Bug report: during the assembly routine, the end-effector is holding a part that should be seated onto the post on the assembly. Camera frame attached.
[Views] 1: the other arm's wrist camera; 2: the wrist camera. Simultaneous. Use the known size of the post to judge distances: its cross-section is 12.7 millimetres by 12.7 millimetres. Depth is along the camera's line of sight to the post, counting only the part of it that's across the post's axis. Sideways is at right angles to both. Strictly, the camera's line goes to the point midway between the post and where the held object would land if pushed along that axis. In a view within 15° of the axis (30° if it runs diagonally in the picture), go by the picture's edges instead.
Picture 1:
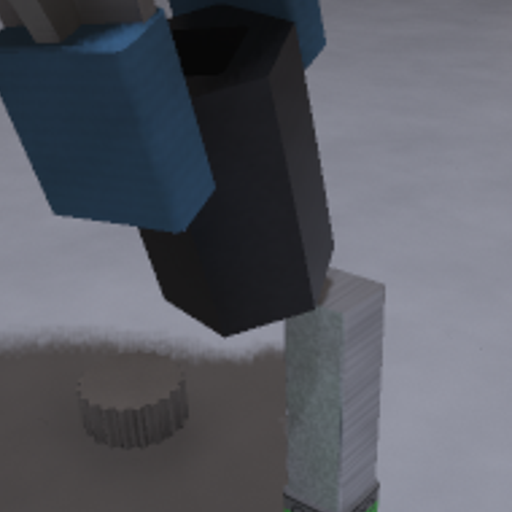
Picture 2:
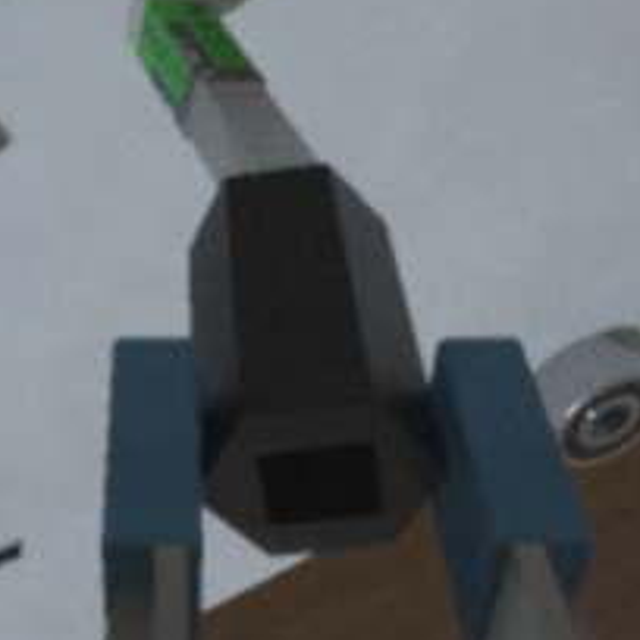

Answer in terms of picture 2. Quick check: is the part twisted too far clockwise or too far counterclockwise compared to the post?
counterclockwise
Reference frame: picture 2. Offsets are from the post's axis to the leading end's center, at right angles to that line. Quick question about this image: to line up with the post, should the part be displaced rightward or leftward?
It should be displaced rightward.
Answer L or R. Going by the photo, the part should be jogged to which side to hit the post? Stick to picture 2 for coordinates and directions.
R
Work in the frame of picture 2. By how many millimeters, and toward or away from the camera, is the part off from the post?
14 mm toward the camera.
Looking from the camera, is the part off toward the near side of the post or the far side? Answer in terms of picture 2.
Near side
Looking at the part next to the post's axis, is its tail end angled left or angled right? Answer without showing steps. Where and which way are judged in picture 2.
left
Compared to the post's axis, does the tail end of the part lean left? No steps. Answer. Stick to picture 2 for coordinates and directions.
yes
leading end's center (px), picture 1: [250, 273]
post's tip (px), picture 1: [334, 288]
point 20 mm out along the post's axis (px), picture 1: [334, 174]
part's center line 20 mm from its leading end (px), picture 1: [224, 175]
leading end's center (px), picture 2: [286, 234]
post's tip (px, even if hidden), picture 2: [322, 258]
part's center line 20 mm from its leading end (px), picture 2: [300, 341]
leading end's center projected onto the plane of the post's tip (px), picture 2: [274, 215]
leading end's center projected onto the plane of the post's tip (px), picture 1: [251, 298]
